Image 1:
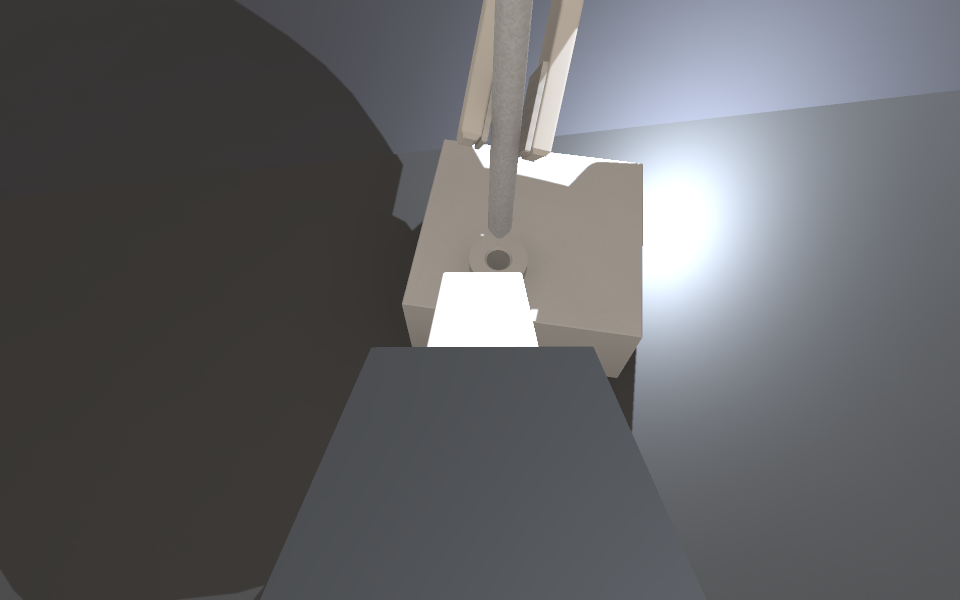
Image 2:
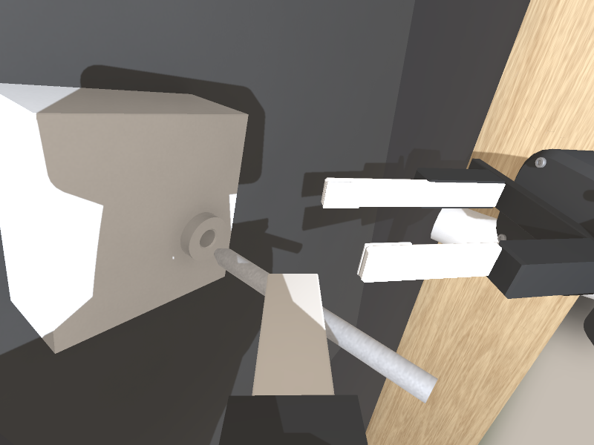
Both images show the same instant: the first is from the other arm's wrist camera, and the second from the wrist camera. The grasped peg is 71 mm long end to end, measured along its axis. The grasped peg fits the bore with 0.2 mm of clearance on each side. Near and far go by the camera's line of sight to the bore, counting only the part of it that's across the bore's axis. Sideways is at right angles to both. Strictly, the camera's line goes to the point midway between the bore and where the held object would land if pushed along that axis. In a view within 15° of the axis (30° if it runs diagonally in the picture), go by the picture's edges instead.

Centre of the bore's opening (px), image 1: (498, 258)
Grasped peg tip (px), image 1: (499, 234)
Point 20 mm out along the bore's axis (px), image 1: (501, 211)
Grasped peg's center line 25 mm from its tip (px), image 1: (503, 166)
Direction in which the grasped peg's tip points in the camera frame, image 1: [-0.02, 0.50, 0.87]
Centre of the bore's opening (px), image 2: (208, 239)
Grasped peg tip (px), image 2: (217, 252)
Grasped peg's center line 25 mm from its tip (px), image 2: (276, 290)
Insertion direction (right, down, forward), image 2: [-0.78, -0.40, 0.48]
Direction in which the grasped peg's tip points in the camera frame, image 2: [-0.78, -0.40, 0.48]
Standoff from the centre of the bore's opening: 7.3 mm
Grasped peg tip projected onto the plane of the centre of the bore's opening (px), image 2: (202, 242)
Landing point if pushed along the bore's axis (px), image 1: (498, 250)
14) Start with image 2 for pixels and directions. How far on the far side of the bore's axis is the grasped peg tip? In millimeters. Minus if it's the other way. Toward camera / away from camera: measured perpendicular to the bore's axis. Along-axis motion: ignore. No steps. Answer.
-1.8
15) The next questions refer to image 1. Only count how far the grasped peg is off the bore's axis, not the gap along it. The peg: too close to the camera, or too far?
Too far
